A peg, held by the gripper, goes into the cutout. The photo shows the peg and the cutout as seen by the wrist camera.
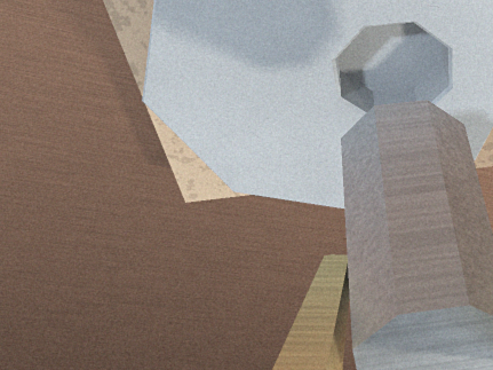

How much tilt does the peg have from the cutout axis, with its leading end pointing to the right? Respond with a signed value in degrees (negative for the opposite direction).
0.1
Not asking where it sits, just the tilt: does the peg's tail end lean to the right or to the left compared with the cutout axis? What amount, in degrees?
0.1° left
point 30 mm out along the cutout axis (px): [405, 147]
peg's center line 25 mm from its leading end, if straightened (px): [416, 227]
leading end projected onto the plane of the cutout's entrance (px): [392, 75]
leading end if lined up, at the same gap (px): [406, 150]
